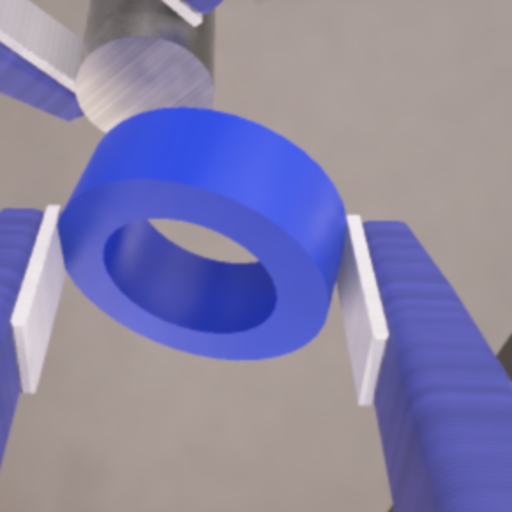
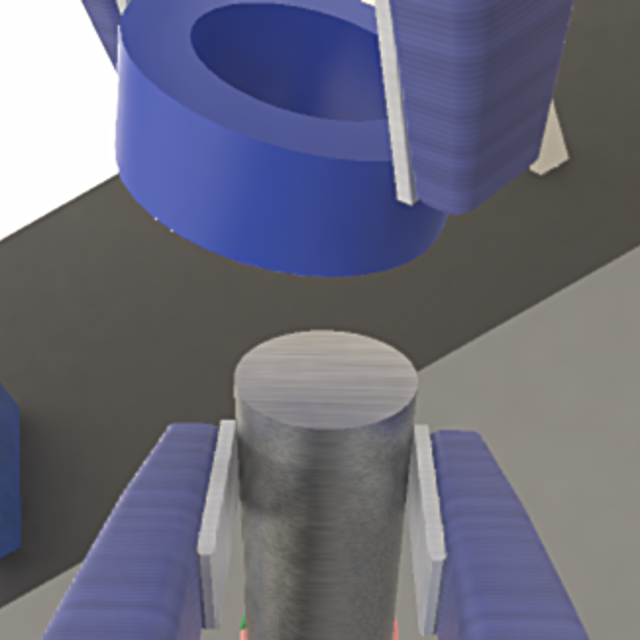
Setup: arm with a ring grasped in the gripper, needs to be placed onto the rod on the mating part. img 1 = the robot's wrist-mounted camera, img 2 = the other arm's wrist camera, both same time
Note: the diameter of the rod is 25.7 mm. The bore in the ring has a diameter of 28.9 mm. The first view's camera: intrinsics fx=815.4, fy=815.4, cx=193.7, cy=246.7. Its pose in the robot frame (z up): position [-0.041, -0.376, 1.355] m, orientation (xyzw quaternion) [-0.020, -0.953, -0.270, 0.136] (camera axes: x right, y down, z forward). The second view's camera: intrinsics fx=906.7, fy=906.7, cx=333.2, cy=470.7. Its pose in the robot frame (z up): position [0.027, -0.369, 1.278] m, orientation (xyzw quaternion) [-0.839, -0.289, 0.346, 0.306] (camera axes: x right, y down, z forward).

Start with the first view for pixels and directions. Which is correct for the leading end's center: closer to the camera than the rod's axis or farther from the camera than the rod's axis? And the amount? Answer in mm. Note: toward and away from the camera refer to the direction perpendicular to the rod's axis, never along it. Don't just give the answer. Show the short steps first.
The first view: leading end at (215, 208), rod at (144, 93)
The second view: leading end at (285, 172), rod at (326, 376)
Let g be the gap along the axis, d the offset away from the first view's camera, and s the offset to the right in the first view
s ≈ 13.6 mm
In the first view it looks 17.8 mm out along the axis: 0.65 g + 0.76 d - 0.05 s = 17.8
In the second view it looks -6.2 mm across the axis (right is positive): 0.74 d - 0.67 s = -6.2
Solving: g = 23.8 mm, d = 3.9 mm
So: 3.9 mm farther
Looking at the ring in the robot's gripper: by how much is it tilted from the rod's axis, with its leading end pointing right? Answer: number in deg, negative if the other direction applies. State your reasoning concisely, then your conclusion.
Leading end at (215, 208)
10 mm back along its center line: (198, 253)
If it were straight, that would be at (214, 254)
The difference has a component of 16.1 px left
At about 6.14 px/mm, that's 16.1 / 6.14 = 2.6 mm
Its rear end leans asin(2.6 / 10) = 15° that way, so its leading end points right
So: +15
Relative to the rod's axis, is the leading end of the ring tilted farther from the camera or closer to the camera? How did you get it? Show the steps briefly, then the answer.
If it were straight, the ring would be seen about 48° from end-on
It's seen about 51° from end-on
Its rear end leans 51 - 48 = 3° farther from the camera, so its leading end points closer to the camera
So: closer
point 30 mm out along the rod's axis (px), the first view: (133, 215)
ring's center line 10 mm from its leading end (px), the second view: (299, 102)
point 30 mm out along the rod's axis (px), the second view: (331, 162)
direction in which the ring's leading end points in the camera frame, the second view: [-0.22, 0.65, 0.73]
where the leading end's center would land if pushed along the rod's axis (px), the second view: (286, 330)
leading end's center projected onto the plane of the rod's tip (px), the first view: (216, 113)
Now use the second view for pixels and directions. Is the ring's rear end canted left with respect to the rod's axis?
no
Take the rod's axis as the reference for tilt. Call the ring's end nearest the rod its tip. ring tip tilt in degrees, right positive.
-11
